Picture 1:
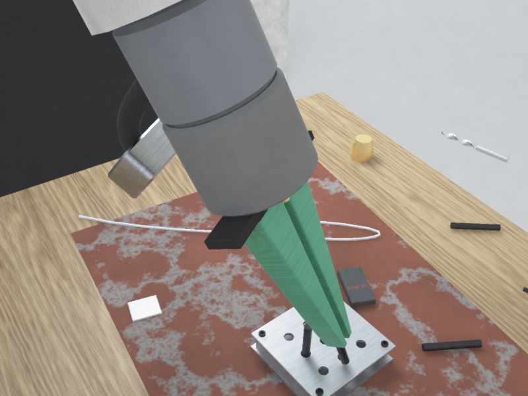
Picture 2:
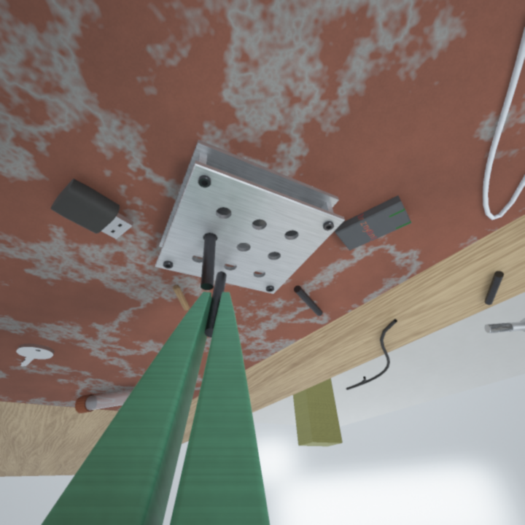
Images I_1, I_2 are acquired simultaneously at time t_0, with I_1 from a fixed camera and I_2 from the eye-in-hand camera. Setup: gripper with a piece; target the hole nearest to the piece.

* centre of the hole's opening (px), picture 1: (342, 357)
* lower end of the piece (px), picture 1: (345, 361)
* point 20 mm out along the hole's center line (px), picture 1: (345, 337)
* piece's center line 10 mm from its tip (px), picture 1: (341, 351)
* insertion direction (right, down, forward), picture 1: [-0.02, 0.78, 0.63]
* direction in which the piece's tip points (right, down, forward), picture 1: [0.30, 0.80, 0.52]
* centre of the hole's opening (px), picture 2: (230, 266)
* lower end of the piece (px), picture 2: (221, 275)
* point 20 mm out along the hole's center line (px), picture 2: (229, 299)
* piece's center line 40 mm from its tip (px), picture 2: (211, 330)
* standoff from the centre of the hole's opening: 0.3 cm
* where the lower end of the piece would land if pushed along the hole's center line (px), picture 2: (221, 270)
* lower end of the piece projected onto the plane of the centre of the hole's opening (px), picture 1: (345, 364)
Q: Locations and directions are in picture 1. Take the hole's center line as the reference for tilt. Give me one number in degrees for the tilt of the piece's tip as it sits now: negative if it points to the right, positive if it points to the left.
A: -19°
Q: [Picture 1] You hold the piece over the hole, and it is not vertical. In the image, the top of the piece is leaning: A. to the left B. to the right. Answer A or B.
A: A
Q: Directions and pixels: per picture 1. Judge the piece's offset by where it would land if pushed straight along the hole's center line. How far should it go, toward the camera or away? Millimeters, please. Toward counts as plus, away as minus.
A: -5 mm
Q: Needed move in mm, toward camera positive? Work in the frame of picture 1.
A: -5 mm
